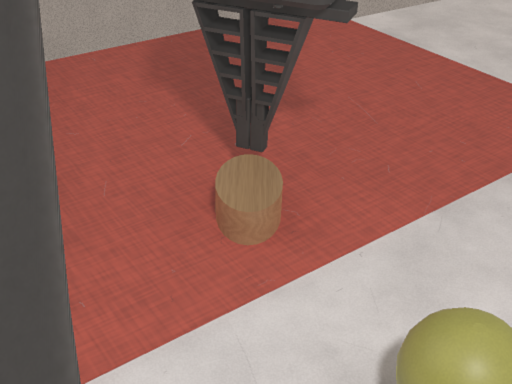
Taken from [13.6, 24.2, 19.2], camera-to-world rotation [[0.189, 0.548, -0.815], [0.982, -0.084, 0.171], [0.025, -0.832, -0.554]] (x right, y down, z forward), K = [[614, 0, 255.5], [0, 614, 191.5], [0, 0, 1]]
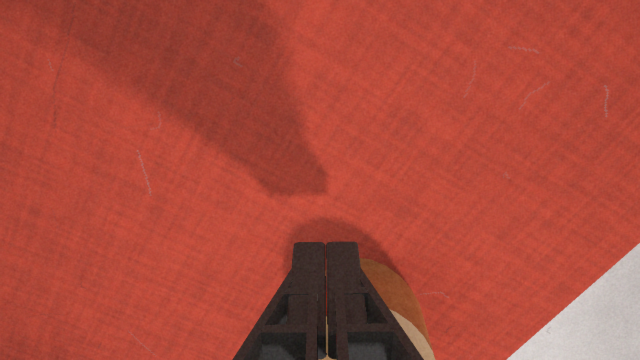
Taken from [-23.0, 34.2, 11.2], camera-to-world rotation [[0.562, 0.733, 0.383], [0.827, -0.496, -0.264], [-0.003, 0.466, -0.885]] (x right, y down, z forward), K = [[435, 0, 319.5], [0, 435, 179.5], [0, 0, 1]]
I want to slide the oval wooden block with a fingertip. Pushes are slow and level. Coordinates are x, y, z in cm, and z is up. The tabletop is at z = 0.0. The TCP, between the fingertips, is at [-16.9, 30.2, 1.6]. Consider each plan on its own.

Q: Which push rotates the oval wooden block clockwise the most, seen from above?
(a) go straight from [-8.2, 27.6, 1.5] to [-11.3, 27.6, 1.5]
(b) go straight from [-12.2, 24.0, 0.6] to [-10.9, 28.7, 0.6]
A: (a)

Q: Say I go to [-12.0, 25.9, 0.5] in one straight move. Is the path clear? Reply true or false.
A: false

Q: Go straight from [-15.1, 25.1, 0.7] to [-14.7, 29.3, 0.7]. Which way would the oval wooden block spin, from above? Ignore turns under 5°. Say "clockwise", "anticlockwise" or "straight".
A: clockwise
